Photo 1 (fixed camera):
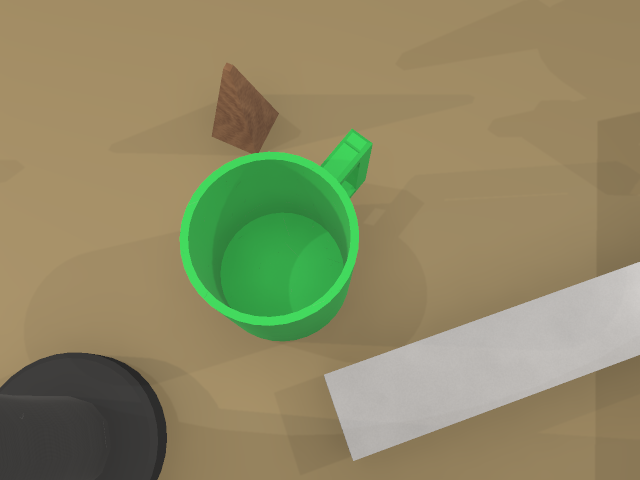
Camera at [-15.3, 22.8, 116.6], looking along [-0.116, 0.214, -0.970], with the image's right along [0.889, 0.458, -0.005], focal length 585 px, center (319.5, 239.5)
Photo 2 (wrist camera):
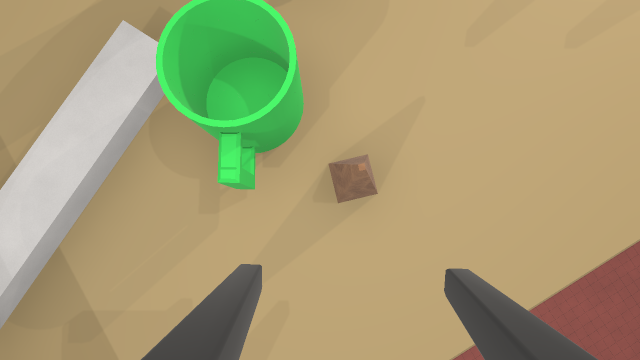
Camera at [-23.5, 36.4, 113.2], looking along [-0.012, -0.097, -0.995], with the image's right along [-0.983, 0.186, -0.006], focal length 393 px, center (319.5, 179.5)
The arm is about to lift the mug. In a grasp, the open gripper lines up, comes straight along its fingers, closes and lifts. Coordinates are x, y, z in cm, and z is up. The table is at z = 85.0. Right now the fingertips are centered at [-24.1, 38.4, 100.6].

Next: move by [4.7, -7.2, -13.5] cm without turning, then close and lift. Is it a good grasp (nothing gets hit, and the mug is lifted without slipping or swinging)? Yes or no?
Yes

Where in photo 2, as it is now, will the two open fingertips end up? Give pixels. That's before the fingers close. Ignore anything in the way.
[205, 153] and [290, 154]
